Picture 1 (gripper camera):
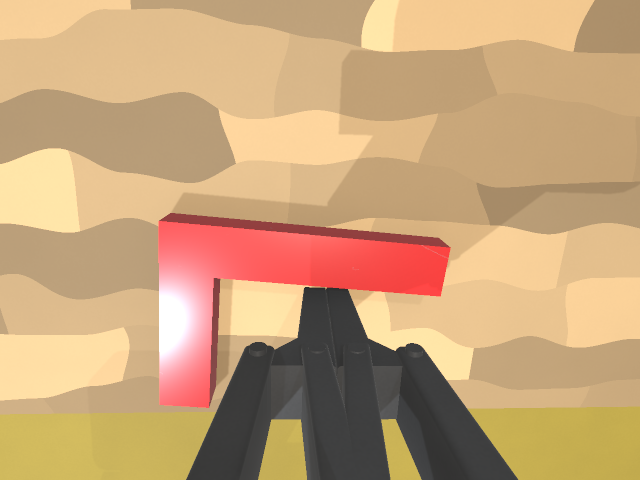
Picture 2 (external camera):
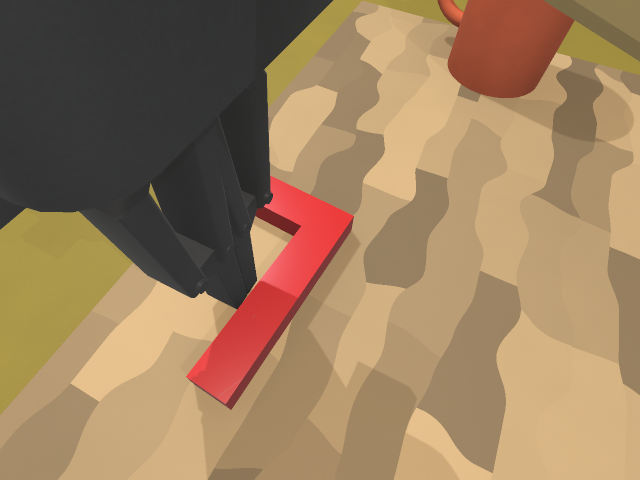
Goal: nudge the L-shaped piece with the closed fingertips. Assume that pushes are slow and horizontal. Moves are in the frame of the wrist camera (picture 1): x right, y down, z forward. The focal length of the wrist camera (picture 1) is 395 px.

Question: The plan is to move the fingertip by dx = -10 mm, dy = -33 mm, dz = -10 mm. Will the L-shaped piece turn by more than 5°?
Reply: Yes
